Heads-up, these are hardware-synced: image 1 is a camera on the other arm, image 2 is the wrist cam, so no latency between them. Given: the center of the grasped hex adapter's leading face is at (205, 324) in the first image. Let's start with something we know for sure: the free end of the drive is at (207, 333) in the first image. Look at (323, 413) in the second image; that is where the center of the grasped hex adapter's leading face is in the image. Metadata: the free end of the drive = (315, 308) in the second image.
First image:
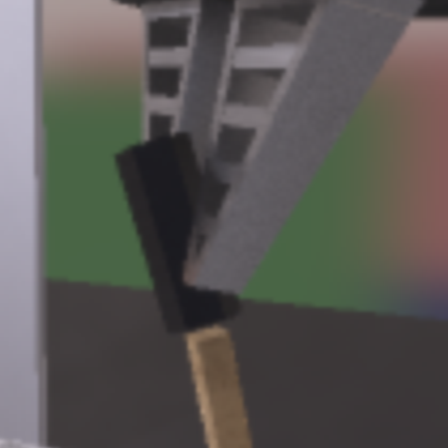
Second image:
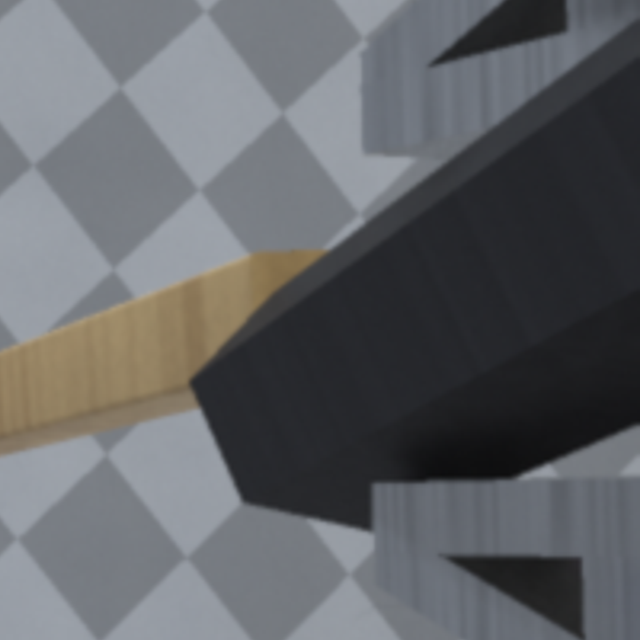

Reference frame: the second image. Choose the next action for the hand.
Swing the grasped hex adapter's tail end 12° down in the image, pivoting on its leading end. Twist it 13° clockwise, as seen from its tail end. Shift the grasped hex adapter 5.3 mm up in the image and 3.3 mm farther from the camera. Then guide it straight on.
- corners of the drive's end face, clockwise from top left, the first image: (185, 335), (217, 326), (230, 332), (197, 342)
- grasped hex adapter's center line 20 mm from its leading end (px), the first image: (171, 212)
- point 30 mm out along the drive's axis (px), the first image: (174, 168)
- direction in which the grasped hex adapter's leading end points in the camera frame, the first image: [0.29, 0.95, 0.06]
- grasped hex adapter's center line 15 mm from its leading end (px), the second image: (518, 299)
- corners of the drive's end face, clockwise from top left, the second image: (249, 252), (372, 247), (382, 366), (258, 370)
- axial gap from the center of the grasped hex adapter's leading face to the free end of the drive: 3.4 mm
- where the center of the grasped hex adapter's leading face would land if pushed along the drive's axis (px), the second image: (283, 422)
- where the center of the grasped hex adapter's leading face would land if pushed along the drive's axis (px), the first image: (209, 343)
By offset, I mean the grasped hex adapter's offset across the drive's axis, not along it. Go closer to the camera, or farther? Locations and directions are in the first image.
Farther.
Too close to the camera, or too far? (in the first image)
Too close.
